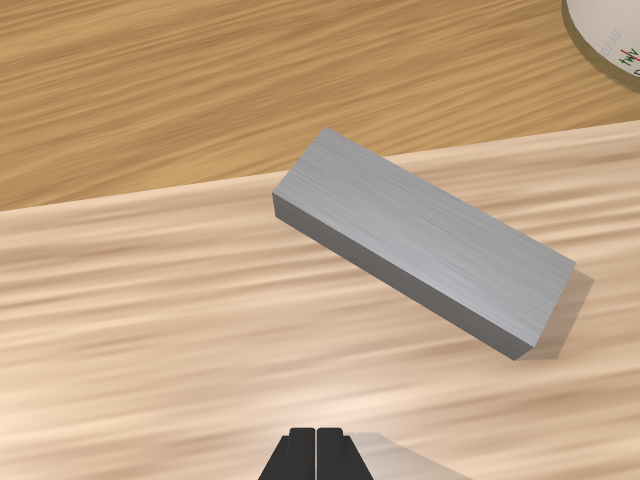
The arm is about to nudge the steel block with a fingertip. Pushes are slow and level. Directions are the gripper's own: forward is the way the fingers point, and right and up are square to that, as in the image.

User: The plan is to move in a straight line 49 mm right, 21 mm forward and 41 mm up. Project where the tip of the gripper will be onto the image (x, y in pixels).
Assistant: (497, 280)

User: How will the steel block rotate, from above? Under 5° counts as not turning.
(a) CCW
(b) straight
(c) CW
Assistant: a
